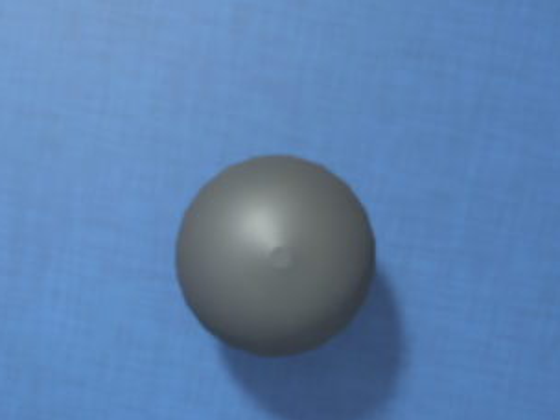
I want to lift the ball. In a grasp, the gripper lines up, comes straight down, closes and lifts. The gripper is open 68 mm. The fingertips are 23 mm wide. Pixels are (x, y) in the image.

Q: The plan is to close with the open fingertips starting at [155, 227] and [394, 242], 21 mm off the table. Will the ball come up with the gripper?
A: Yes.
